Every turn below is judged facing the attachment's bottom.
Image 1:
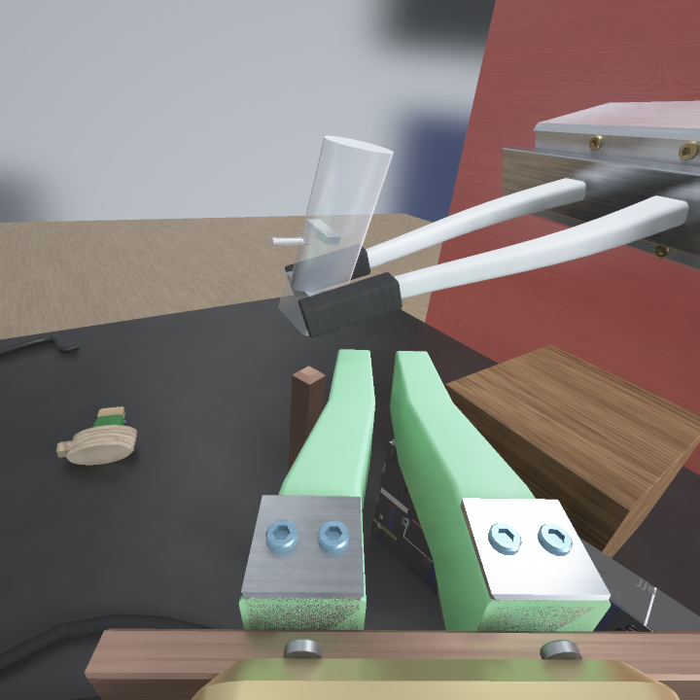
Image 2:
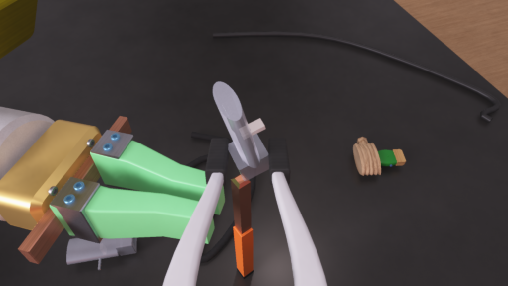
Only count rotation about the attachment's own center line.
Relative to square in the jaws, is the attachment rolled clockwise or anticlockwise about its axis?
Clockwise

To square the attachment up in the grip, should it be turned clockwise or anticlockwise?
Anticlockwise
